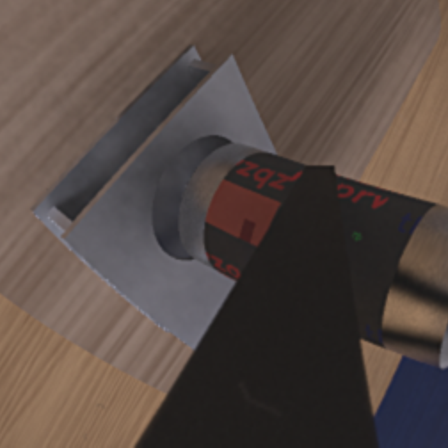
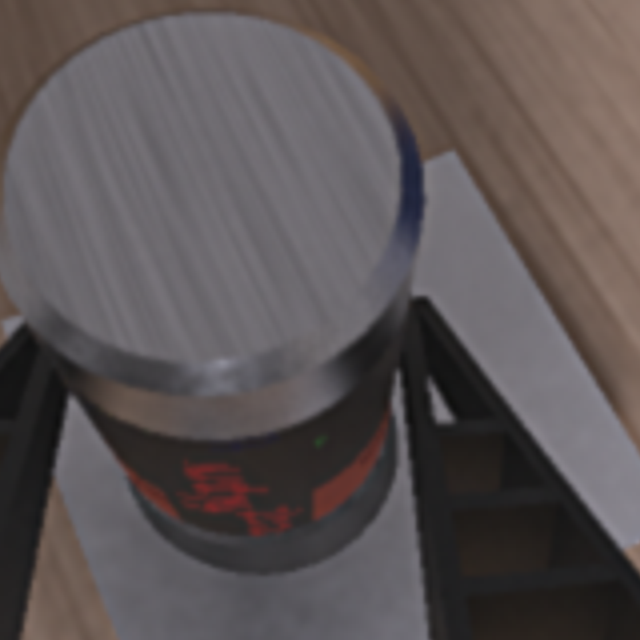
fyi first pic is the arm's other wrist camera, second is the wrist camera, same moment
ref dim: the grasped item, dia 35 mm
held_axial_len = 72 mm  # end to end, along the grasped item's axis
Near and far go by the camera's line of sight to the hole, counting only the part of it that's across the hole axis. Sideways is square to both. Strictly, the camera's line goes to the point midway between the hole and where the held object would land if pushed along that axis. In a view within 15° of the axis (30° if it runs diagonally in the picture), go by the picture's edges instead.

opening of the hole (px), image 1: (203, 199)
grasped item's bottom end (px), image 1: (220, 201)
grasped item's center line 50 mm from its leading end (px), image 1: (385, 267)
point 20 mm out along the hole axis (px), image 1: (258, 224)
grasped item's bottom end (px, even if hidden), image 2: (251, 424)
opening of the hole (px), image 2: (259, 443)
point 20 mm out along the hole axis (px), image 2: (251, 403)
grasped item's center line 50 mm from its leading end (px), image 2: (221, 283)
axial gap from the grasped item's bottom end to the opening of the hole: 5.6 mm
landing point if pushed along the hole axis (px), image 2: (254, 434)
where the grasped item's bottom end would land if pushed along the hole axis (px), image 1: (206, 195)

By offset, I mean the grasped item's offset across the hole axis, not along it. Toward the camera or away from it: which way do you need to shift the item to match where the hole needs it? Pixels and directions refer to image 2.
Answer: Toward
